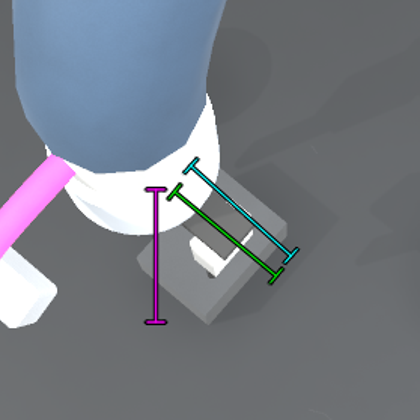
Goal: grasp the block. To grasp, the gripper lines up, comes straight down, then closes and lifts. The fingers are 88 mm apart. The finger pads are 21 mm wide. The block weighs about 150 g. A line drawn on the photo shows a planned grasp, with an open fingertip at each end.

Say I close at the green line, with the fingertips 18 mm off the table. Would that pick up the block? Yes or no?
Yes
